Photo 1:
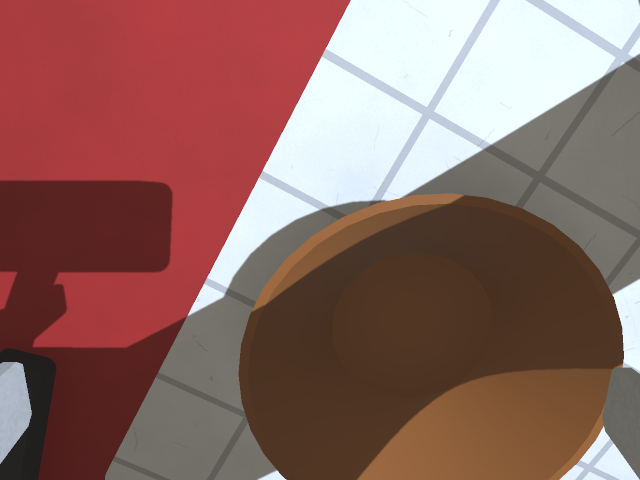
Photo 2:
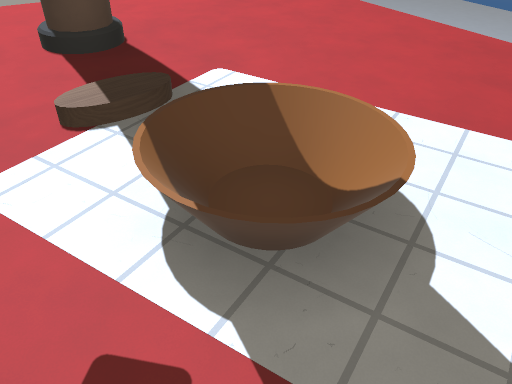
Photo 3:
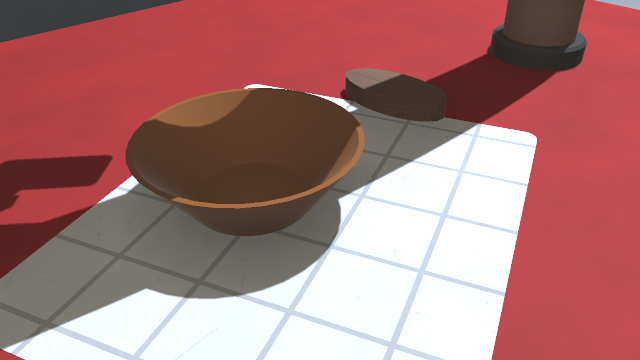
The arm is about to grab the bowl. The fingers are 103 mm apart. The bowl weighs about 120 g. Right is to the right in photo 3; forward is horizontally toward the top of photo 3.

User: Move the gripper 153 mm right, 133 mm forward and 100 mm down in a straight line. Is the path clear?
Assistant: Yes
